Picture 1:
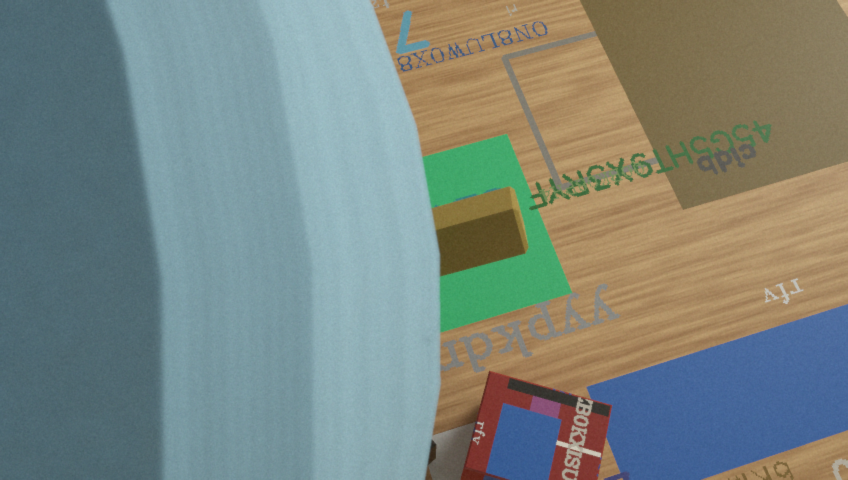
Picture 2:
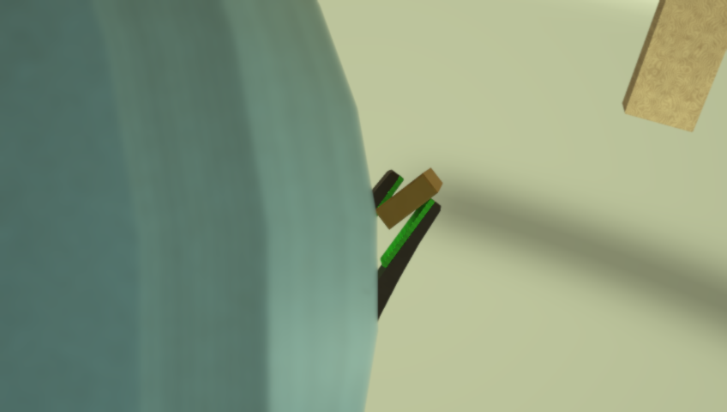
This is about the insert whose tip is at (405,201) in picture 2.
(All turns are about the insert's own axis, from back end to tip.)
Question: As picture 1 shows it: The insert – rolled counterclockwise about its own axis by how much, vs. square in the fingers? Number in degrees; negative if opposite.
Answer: 15.4
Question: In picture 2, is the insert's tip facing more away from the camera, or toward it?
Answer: Toward
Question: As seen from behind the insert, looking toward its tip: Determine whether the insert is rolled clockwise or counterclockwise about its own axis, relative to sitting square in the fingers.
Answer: Counterclockwise
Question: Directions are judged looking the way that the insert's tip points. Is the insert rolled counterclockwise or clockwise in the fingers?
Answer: Counterclockwise
